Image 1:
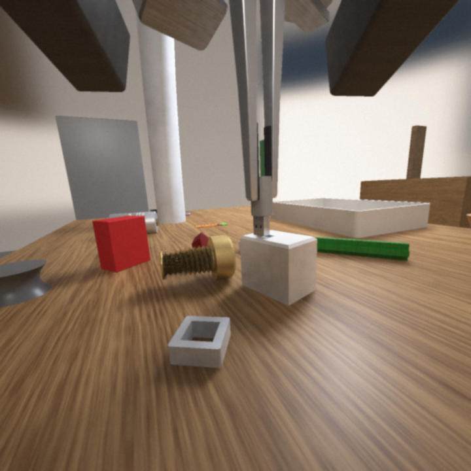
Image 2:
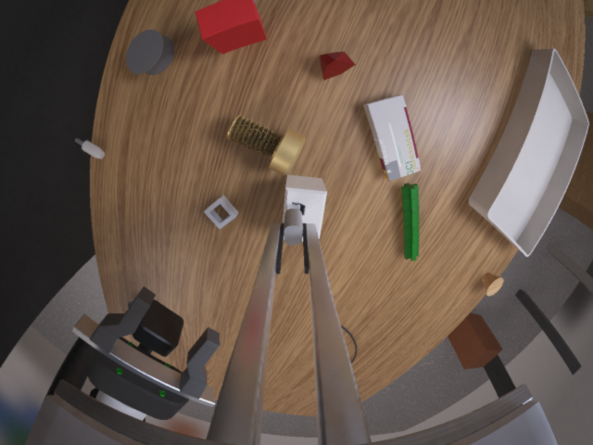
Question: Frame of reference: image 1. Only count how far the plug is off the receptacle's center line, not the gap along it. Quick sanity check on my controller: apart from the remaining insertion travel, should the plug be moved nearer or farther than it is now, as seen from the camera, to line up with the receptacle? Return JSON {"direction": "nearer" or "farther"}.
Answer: {"direction": "farther"}
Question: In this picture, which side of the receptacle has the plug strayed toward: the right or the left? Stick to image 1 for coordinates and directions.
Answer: It has strayed toward the left.
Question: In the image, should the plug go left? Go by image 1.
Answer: No
